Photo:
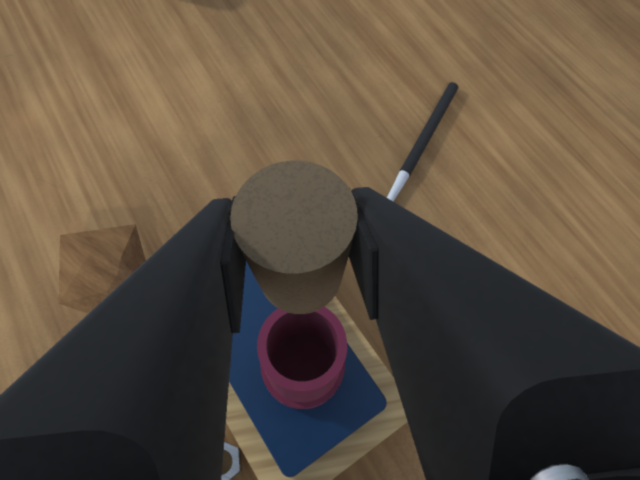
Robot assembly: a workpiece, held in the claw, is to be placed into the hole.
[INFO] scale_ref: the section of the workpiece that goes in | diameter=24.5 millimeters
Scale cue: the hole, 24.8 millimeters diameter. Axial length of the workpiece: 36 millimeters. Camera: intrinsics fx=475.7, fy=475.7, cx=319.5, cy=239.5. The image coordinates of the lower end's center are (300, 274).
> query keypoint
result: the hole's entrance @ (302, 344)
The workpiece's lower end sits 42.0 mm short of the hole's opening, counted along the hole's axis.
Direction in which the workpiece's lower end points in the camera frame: [0.00, 0.41, 0.91]
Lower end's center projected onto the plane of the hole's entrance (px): (301, 314)
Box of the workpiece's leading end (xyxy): [259, 236, 341, 314]

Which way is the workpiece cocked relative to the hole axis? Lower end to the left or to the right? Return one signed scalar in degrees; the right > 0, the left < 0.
2

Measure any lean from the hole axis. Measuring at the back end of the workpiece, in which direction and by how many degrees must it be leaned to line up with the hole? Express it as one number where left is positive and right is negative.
-2°

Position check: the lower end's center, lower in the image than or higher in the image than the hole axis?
Higher
